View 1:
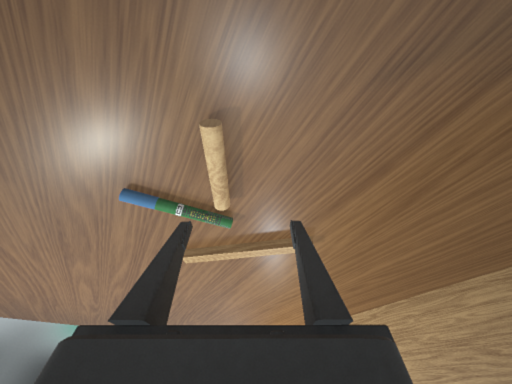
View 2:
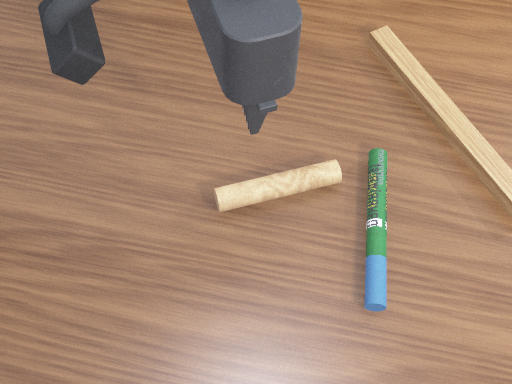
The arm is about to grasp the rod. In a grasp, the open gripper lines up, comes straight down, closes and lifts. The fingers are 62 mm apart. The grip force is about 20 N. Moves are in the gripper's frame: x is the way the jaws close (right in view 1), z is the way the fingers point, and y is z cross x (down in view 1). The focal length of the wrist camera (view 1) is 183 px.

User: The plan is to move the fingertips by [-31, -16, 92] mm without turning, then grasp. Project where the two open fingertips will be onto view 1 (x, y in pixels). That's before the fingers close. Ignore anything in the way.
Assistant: [180, 136] and [245, 135]

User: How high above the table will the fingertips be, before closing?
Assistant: 8 mm

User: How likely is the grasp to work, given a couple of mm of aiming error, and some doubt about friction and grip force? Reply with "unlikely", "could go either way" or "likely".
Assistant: likely
